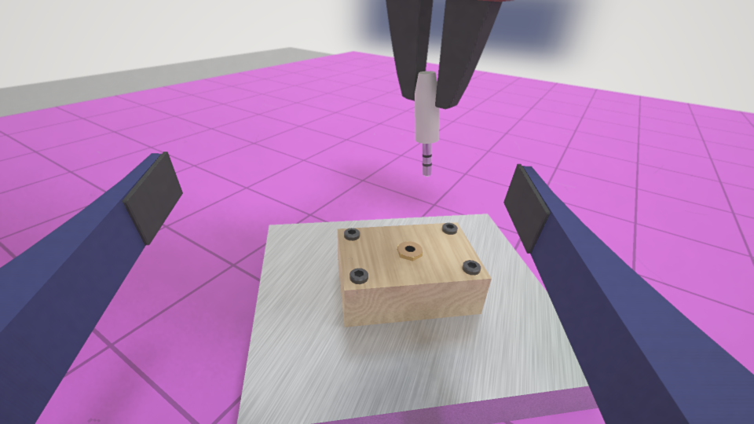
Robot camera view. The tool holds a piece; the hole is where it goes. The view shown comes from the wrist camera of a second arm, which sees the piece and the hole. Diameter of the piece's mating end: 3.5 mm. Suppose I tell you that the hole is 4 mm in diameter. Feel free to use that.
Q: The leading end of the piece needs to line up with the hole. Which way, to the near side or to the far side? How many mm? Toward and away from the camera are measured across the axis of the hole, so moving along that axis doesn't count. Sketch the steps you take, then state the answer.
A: Tip at x=427, y=175, hole at x=410, y=248
Gap along the axis ≈ 23.8 mm
Pushed straight in, it lands at x=420, y=226
Its miss has a component of 23.4 px to the far side
Scale that way ≈ 1.48 px/mm
Offset = 23.4 / 1.48 = 15.8 mm
Final answer: near side, 15.8 mm
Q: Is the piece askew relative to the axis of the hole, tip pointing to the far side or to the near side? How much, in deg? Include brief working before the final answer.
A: If it were straight, the piece would be seen about 64° from end-on
It's seen about 65° from end-on
Its rear end leans 65 - 64 = 1° to the far side, so its tip points to the near side
Final answer: near side, 1°
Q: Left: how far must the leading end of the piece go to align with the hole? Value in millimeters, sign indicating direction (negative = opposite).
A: 2.9
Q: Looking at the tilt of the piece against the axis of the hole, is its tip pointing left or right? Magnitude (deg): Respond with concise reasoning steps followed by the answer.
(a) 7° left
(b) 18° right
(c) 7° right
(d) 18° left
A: Tip at x=427, y=175
30 mm back along its center line: x=427, y=94
If it were straight, that would be at x=437, y=94
The difference has a component of 10.6 px left
At about 2.99 px/mm, that's 10.6 / 2.99 = 3.5 mm
Its rear end leans asin(3.5 / 30) = 7° that way, so its tip points right
Final answer: c
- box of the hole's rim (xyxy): [404, 245, 415, 252]
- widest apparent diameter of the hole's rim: 11 px
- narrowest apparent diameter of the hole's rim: 6 px
